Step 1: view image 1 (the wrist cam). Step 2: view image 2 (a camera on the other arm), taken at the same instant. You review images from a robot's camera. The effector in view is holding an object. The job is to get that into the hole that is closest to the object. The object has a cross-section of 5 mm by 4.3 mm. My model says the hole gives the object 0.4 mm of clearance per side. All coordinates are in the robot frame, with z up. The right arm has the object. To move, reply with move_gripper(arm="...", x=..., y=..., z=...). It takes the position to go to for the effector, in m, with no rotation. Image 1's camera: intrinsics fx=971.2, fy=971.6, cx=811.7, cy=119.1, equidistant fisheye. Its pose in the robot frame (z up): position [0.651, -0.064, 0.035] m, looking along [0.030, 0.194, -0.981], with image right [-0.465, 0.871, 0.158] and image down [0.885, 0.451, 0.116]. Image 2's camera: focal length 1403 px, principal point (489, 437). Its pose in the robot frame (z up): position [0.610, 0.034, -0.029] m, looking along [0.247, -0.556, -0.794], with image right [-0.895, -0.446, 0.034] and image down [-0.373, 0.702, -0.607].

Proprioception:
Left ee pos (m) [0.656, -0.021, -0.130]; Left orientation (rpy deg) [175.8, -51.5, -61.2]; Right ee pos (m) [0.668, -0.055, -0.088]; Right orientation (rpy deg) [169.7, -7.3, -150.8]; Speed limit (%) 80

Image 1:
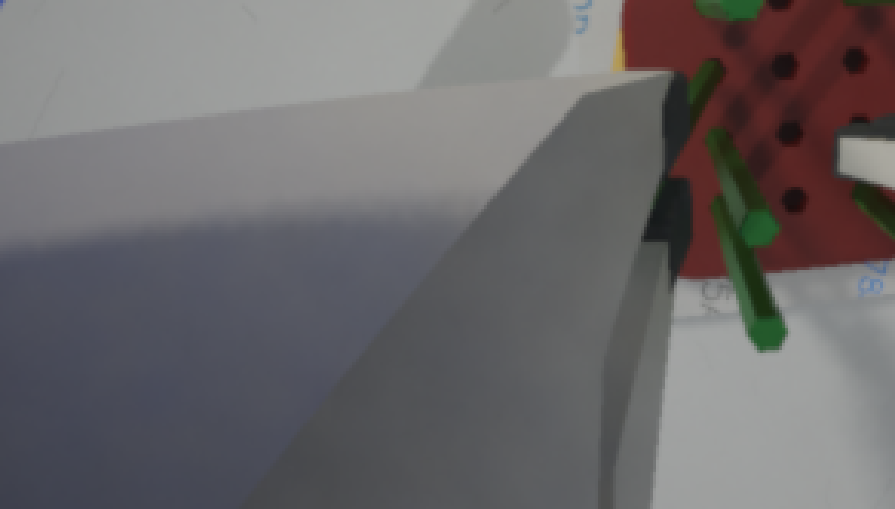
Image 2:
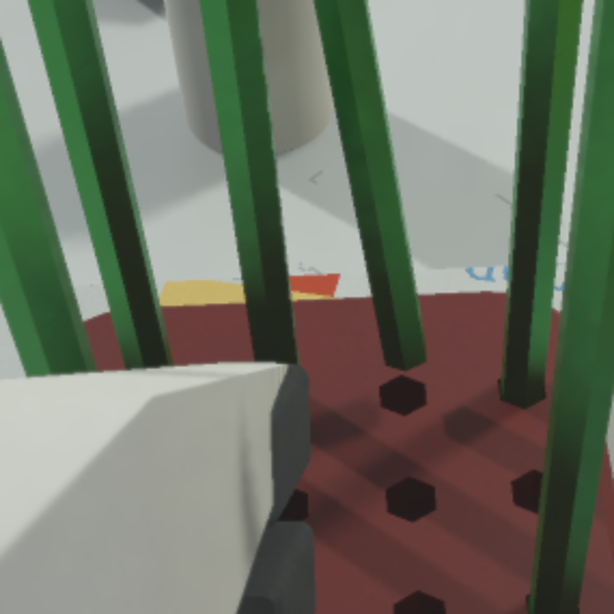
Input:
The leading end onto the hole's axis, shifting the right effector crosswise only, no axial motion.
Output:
move_gripper(arm="right", x=0.668, y=-0.054, z=-0.088)
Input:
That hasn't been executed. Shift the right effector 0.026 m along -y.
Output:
move_gripper(arm="right", x=0.668, y=-0.081, z=-0.088)
